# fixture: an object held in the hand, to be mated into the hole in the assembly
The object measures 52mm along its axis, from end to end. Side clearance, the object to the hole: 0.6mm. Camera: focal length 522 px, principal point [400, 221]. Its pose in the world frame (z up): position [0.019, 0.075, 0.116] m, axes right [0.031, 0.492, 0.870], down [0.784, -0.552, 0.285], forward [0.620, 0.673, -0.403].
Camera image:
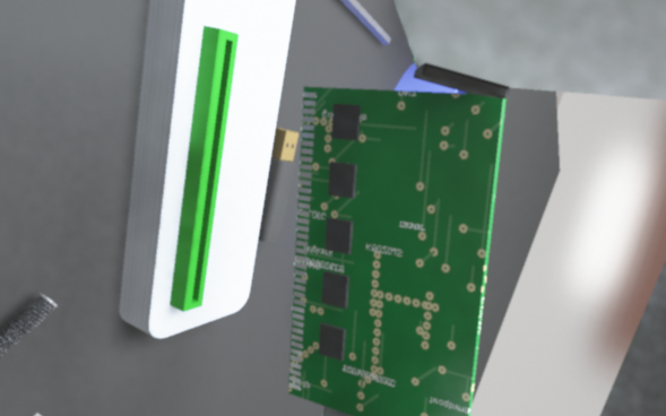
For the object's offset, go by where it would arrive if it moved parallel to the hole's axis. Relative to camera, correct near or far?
Far
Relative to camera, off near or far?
Near
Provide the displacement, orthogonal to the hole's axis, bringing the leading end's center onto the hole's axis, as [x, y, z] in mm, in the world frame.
[-1.7, 11.7, 0.0]
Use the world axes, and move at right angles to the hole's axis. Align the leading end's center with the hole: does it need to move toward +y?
Yes
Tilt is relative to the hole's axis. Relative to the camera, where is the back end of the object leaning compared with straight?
Toward the camera
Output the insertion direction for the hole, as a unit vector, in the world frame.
[0.00, 0.00, -1.00]
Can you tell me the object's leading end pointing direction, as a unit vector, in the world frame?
[0.12, -0.07, -0.99]
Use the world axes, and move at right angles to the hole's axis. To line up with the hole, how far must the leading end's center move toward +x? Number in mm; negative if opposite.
-1.7
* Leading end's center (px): [296, 246]
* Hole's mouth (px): [211, 178]
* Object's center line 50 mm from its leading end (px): [477, 283]
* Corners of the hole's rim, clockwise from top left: [225, 41], [232, 43], [198, 299], [191, 301]
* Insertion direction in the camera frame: [-0.87, -0.28, 0.40]
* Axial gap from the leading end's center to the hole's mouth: 42.7 mm
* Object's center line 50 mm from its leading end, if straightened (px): [471, 314]
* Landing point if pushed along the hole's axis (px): [183, 203]
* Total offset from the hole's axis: 11.9 mm
